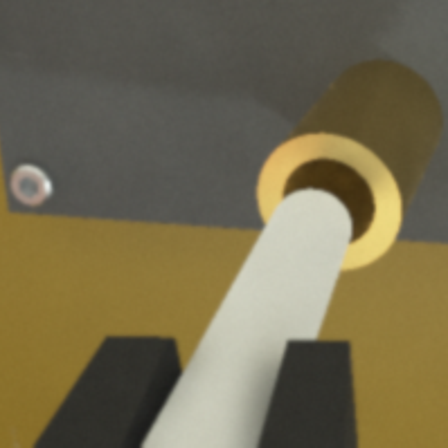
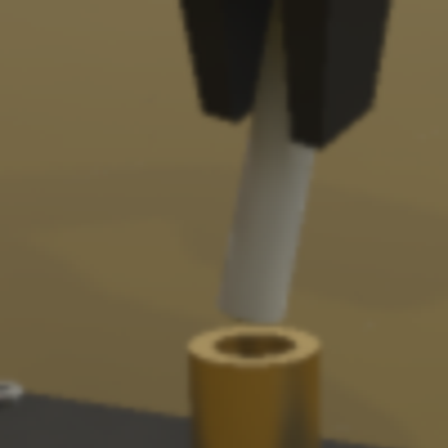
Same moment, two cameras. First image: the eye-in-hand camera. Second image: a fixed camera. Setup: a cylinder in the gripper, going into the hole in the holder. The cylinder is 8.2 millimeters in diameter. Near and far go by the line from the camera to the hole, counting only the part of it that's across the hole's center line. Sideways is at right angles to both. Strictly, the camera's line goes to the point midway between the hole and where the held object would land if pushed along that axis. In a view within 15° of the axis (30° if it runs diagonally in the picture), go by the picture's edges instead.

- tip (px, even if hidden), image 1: (312, 226)
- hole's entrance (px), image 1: (328, 202)
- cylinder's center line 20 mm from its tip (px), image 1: (259, 343)
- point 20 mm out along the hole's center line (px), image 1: (248, 328)
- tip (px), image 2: (249, 315)
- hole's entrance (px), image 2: (254, 345)
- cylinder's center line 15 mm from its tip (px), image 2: (271, 197)
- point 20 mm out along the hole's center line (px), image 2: (253, 186)
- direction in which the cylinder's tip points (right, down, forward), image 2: [-0.19, 0.96, 0.18]
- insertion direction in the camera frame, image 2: [-0.01, 0.98, 0.21]
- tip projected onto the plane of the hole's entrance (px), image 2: (249, 345)
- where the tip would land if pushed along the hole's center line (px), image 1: (324, 206)
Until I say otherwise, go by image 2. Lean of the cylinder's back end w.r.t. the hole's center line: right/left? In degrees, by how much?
11° right
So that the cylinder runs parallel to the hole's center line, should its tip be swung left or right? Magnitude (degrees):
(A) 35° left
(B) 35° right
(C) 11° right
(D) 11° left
C
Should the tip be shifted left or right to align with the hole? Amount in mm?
1 mm right
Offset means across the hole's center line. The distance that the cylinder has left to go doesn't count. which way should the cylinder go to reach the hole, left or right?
right
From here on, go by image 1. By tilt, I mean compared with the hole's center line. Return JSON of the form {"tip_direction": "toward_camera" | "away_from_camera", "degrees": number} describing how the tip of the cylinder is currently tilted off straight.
{"tip_direction": "away_from_camera", "degrees": 10}
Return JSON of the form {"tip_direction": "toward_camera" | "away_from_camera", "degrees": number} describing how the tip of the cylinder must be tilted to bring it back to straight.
{"tip_direction": "toward_camera", "degrees": 10}
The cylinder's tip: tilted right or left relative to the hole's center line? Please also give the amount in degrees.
4° left
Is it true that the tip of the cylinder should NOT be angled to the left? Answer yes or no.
yes
